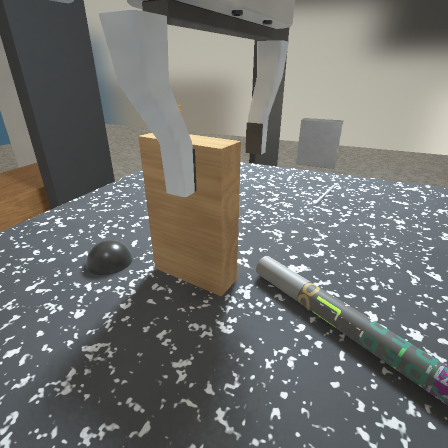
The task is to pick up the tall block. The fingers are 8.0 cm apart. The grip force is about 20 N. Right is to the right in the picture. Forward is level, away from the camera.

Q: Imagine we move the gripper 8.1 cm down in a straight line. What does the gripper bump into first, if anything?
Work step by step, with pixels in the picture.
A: Path of the gripper's tip: (225, 168) to (224, 276)
Height above the table: 9.0 cm to 0.9 cm
After 5.6 cm, the body of the gripper hits the tall block at (227, 140).
Answer: The tall block
